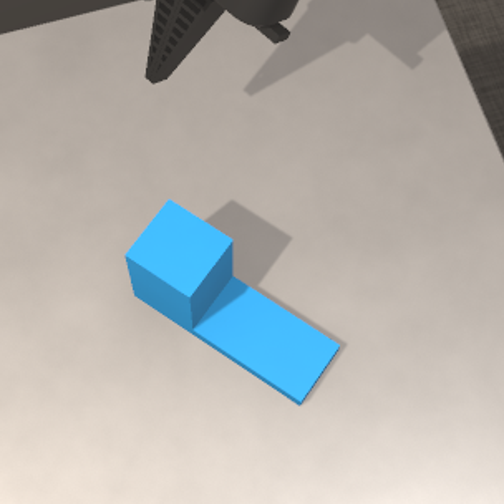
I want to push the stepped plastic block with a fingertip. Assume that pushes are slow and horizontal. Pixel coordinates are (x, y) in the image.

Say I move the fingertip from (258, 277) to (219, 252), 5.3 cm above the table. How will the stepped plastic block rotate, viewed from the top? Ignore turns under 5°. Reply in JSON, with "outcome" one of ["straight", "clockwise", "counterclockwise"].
{"outcome": "counterclockwise"}
